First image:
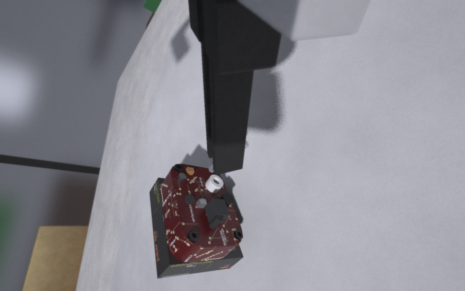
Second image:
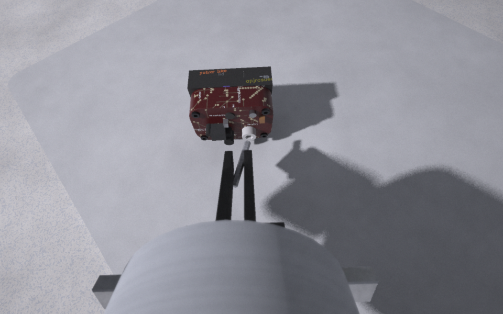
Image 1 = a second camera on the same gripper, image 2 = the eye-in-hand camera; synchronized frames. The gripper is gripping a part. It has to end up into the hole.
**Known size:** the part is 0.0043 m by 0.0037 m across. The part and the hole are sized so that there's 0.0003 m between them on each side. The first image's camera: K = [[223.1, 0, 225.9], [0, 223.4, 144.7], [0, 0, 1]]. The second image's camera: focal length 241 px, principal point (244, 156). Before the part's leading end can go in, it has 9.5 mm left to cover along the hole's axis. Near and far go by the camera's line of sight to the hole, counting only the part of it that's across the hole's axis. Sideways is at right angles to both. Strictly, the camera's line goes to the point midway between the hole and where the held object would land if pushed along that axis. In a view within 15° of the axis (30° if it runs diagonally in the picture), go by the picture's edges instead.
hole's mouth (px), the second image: (249, 137)
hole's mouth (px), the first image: (216, 180)
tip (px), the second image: (247, 141)
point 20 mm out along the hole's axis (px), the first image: (233, 159)
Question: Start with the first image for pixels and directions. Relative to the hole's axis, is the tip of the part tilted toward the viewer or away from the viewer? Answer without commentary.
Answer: away
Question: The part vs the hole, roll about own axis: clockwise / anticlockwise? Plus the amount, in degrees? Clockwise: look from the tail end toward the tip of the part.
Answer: Unclear from this view: somewhere between 17° clockwise and 32° anticlockwise. I'd look again from closer, or from another side.
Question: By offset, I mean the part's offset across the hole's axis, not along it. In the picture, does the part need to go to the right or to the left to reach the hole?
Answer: It needs to go to the right.
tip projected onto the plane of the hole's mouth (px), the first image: (203, 179)
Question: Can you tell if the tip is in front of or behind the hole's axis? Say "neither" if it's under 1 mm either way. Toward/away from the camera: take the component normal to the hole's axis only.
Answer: in front
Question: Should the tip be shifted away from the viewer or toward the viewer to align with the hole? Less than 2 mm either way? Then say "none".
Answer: away
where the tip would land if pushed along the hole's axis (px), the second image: (247, 129)
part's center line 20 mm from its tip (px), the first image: (231, 154)
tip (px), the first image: (211, 169)
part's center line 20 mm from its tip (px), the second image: (239, 168)
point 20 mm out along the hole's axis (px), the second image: (250, 162)
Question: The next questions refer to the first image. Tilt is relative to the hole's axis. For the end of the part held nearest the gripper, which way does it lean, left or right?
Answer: right
